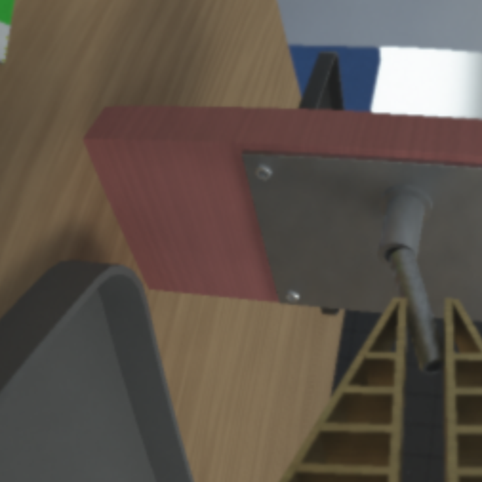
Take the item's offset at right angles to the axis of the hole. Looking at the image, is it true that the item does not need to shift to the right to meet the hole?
Yes
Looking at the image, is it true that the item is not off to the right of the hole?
No
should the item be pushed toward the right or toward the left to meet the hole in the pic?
toward the left
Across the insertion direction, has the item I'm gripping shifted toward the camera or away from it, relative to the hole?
It has shifted toward the camera.
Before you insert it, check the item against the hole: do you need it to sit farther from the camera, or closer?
Farther
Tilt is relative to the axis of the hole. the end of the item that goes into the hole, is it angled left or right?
left
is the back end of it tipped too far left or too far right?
right
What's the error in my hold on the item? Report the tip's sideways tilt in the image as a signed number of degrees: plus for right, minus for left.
-21°
